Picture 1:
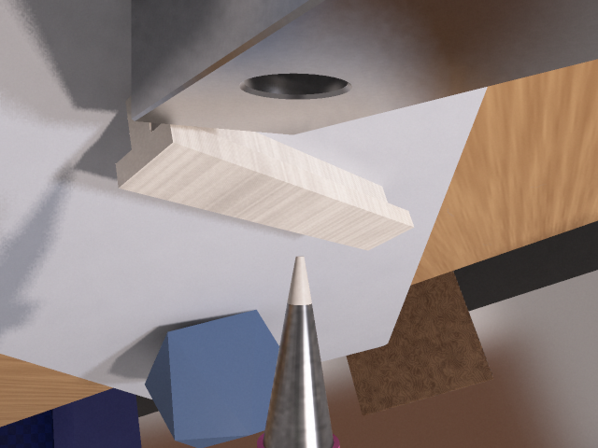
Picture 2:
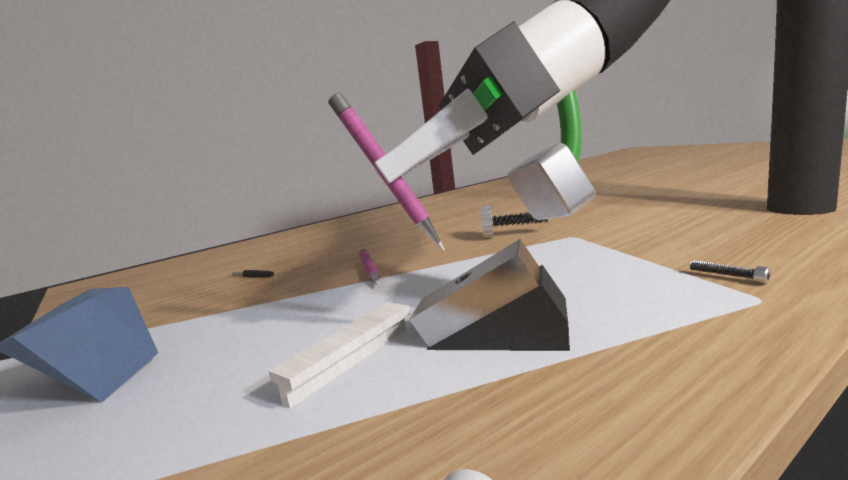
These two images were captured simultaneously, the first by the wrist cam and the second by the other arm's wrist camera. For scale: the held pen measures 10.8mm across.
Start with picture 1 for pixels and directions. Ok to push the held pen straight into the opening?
Yes. It's lined up and straight, so slide it straight in.

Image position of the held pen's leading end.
(299, 256)

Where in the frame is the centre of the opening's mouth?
(295, 87)

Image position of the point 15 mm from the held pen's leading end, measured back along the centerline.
(298, 371)

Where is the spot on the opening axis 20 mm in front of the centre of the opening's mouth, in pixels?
(294, 241)

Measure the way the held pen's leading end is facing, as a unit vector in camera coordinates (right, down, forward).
[0.01, -1.00, -0.02]

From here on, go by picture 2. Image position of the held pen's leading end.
(444, 250)

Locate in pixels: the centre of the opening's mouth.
(462, 278)

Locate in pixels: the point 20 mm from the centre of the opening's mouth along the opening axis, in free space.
(445, 253)

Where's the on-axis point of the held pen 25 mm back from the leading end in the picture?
(421, 219)

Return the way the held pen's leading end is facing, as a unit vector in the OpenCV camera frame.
[0.58, 0.81, 0.08]

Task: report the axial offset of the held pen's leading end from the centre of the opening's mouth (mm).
22

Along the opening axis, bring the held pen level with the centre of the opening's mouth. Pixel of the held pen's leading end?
(463, 277)

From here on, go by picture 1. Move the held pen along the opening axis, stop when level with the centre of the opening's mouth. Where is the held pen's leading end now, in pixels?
(301, 87)

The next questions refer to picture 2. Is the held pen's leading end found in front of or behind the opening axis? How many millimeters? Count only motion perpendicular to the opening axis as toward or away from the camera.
1 mm in front

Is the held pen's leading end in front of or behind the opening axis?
In front
